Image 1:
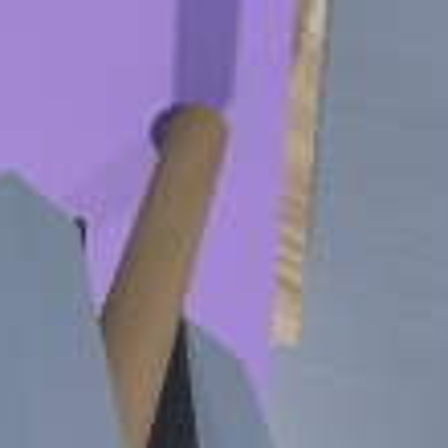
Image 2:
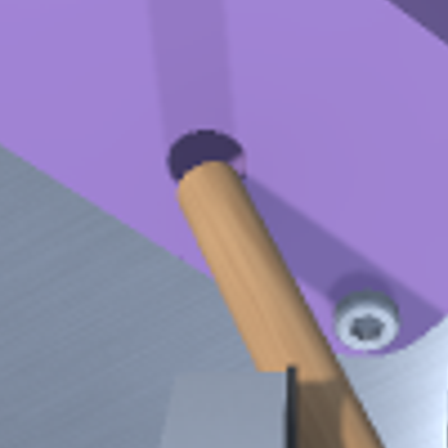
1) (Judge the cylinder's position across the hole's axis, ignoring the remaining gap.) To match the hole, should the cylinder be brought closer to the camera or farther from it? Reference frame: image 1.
Farther
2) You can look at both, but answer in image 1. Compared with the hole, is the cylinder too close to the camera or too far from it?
Too close
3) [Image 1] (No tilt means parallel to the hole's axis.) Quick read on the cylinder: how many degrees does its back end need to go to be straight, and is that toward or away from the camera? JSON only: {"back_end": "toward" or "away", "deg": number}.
{"back_end": "away", "deg": 17}
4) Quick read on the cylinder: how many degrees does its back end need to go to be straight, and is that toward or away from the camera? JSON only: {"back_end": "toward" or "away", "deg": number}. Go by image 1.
{"back_end": "away", "deg": 17}
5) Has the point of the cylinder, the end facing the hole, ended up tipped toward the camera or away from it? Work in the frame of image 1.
Away from it
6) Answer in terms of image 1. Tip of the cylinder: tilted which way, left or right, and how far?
10° to the right
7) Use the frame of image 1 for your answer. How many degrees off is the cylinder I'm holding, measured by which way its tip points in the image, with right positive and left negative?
10°
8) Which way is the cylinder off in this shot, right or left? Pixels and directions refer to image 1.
It's off to the right.
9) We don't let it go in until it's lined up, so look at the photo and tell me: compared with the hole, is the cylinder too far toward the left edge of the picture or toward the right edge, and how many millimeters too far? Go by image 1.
Toward the right edge, 1 mm
